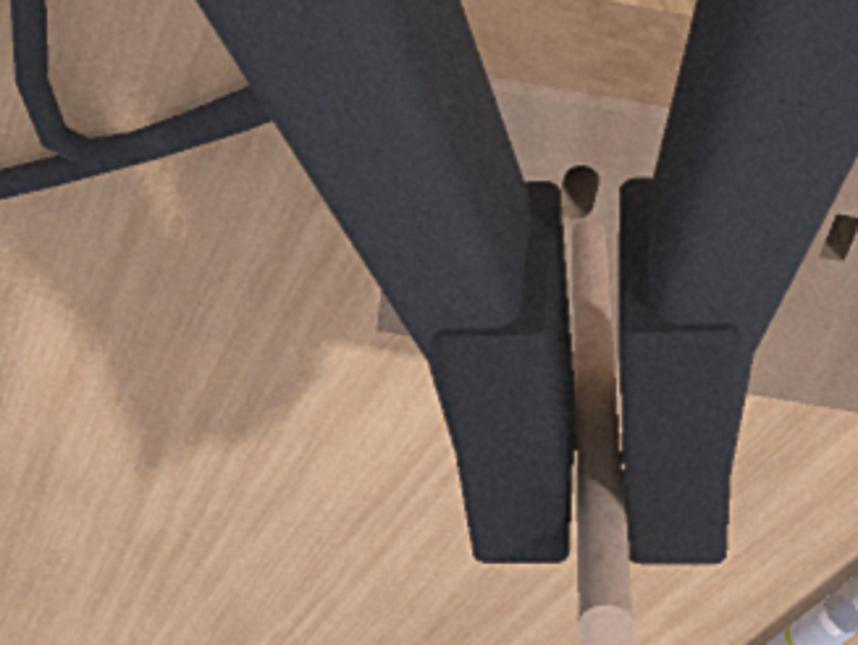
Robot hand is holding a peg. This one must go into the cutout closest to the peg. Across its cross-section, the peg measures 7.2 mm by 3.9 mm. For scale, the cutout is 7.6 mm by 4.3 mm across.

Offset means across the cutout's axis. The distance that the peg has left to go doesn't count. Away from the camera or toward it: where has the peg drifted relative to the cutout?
Away from it
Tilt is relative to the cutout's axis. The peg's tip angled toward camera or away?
away
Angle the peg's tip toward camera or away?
toward
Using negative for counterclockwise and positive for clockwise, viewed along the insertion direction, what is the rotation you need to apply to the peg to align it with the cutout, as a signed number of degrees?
+14°
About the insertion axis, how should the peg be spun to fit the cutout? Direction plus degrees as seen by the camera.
CW 14°
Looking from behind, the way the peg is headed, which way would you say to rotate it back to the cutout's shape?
Clockwise.
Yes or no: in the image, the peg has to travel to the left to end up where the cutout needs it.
Yes
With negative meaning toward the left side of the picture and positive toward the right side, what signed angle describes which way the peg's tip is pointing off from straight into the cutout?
-2°
